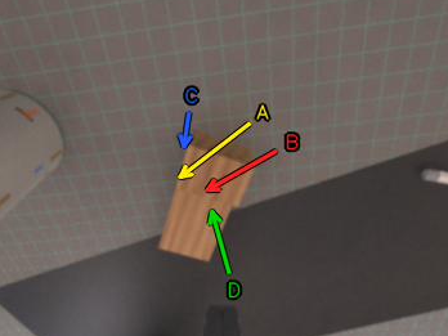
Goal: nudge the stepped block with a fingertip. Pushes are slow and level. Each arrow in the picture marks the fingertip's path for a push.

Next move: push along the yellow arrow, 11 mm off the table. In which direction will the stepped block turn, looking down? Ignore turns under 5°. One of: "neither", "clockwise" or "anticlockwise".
anticlockwise

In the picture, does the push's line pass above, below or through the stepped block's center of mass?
Above it

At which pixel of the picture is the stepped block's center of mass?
(206, 192)

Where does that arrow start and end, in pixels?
From (249, 123) to (180, 176)
